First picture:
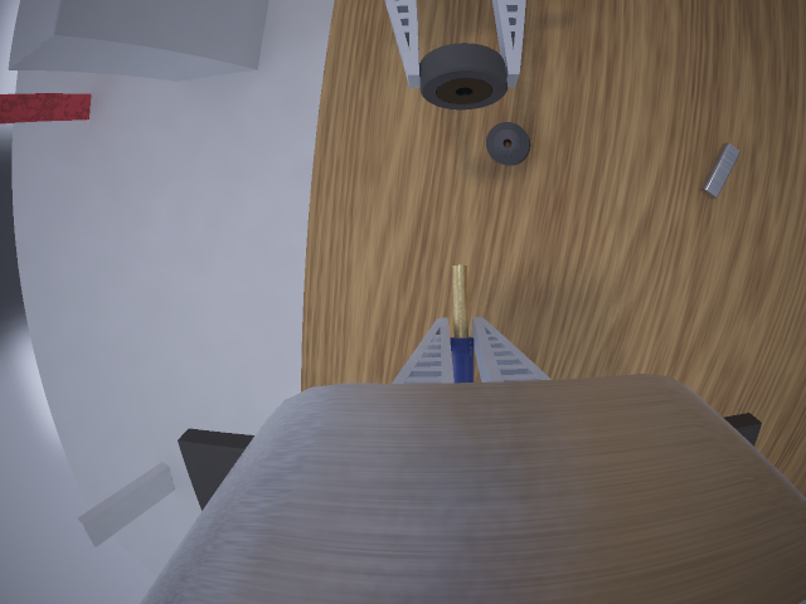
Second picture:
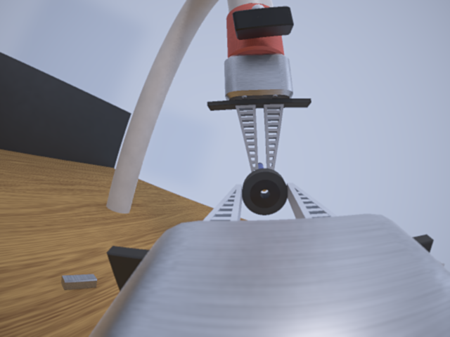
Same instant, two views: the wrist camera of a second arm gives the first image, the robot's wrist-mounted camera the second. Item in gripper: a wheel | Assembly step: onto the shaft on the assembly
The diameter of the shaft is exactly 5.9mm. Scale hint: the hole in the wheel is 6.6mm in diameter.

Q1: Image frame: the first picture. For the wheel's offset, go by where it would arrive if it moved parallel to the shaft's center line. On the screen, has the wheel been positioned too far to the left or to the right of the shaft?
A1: It has been positioned too far to the right.
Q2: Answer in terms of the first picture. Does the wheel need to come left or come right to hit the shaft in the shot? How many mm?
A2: Left, 5.1 mm
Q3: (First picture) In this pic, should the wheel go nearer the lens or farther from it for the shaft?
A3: Farther
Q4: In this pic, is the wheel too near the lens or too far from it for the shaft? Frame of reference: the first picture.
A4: Too near
